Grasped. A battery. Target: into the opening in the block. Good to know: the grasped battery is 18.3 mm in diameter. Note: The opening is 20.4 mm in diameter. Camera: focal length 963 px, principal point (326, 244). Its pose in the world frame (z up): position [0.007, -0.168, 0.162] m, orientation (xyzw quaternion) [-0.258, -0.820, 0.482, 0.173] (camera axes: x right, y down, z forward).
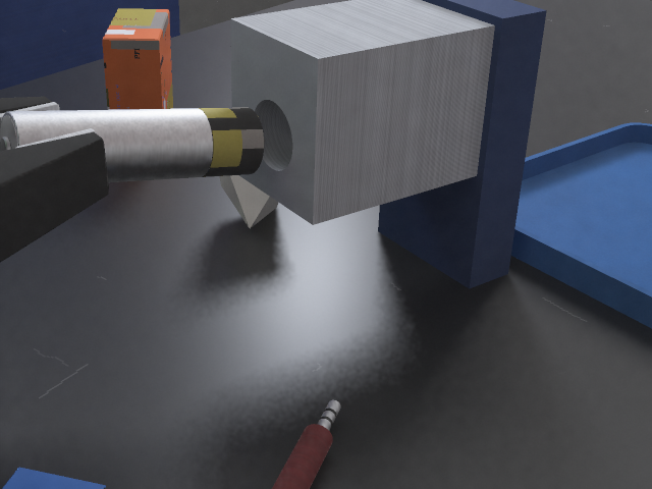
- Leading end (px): (249, 141)
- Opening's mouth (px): (272, 135)
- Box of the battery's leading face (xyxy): [233, 107, 265, 174]
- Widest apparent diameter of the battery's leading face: 67 px
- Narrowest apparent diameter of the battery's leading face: 31 px
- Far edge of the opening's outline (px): (254, 139)
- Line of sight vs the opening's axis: 59.2 degrees
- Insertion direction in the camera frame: [0.81, -0.26, 0.53]
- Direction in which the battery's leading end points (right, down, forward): [0.84, -0.09, 0.53]
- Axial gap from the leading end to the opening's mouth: 9.1 mm
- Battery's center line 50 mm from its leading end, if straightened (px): (77, 181)
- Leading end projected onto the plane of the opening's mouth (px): (276, 134)
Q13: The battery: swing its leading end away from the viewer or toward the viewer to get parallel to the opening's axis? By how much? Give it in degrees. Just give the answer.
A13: Away, 0.8 degrees
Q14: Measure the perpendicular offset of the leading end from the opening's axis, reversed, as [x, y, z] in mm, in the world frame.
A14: [0.0, -2.3, -1.1]
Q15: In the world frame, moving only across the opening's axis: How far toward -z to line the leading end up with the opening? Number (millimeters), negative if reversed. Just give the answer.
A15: 1.1
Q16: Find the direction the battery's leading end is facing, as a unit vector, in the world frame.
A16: [-0.99, 0.09, -0.14]
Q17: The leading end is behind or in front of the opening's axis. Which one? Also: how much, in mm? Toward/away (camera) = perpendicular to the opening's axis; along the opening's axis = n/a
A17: In front, 2.5 mm
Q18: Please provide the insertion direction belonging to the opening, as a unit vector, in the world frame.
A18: [-1.00, 0.00, 0.00]
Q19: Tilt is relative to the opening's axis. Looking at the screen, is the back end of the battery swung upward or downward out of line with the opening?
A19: upward
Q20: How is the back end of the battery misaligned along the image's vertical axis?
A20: Tilted up
